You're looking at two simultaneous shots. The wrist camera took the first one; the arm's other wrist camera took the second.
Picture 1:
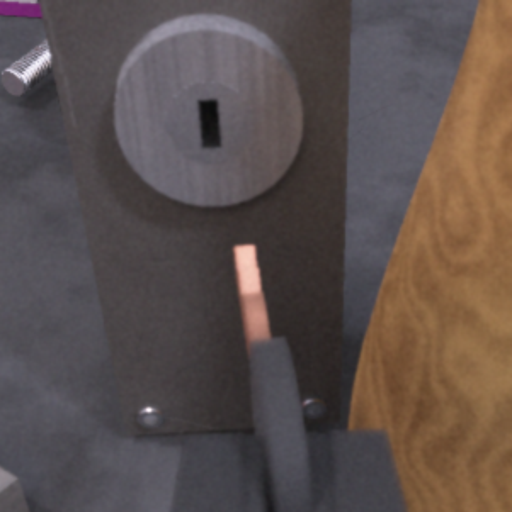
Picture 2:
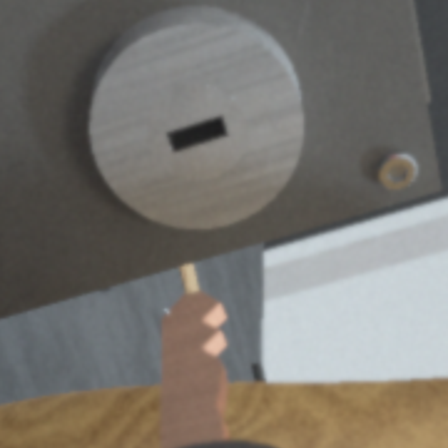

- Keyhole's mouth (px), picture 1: (209,124)
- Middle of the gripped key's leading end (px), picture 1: (243,253)
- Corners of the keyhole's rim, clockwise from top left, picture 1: (197,99), (217,99), (221,147), (202,148)
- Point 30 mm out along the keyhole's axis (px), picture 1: (213,242)
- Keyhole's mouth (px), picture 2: (197,134)
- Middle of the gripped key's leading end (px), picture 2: (194,300)
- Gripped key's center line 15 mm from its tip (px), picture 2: (195,392)
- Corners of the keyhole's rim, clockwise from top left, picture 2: (165,132), (222,114), (228,135), (173,153)
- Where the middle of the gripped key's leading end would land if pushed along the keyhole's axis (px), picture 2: (190,164)
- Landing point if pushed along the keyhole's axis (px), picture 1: (235,136)
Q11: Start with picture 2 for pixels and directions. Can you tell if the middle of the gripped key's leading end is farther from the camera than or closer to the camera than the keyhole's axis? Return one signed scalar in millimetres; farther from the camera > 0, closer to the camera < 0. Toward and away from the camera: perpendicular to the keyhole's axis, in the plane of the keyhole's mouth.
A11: 4
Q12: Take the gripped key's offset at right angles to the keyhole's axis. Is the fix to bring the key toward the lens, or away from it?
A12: Toward the lens, 4 mm.
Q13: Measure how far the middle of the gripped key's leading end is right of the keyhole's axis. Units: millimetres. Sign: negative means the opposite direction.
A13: -1
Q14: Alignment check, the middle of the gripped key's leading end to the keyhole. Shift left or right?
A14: Right
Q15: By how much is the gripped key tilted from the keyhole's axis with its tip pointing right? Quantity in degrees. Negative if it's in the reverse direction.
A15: 1
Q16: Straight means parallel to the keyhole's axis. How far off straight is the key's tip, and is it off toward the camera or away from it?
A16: 4°, toward the camera
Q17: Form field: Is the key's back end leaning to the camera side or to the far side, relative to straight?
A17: The back end leans 4° to the far side.
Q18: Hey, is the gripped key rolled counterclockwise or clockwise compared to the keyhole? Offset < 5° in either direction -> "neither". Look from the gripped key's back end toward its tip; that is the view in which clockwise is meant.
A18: neither
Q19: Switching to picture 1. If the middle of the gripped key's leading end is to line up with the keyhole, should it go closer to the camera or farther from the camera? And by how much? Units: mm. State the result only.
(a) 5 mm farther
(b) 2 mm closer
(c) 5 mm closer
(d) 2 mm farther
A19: b
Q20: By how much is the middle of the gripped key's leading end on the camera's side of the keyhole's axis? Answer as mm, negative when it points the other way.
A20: -2
